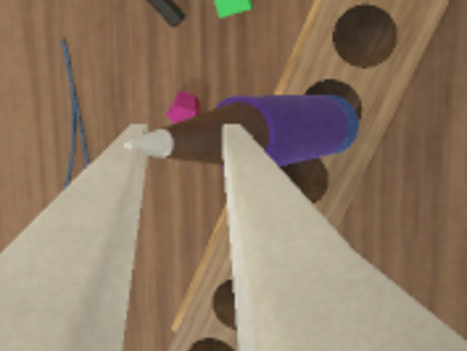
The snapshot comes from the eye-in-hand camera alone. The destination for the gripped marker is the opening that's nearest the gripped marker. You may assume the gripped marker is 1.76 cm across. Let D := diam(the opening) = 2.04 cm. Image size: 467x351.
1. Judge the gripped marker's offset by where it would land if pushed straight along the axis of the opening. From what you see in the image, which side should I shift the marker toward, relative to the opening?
The left
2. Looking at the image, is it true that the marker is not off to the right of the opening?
No
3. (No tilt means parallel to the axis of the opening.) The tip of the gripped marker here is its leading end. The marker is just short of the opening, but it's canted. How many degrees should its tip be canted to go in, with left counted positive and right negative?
+17°
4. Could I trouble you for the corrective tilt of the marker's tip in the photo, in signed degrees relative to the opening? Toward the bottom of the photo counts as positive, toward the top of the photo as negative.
-9°
